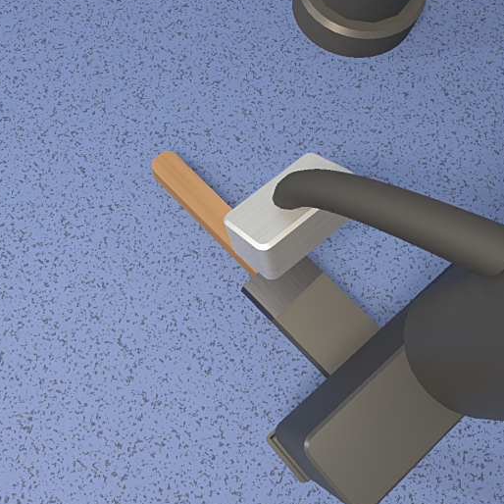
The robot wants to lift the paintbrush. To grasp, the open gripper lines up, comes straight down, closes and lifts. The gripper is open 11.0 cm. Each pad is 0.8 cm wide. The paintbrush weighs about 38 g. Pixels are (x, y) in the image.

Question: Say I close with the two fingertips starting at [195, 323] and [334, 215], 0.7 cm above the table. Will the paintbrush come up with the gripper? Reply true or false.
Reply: true
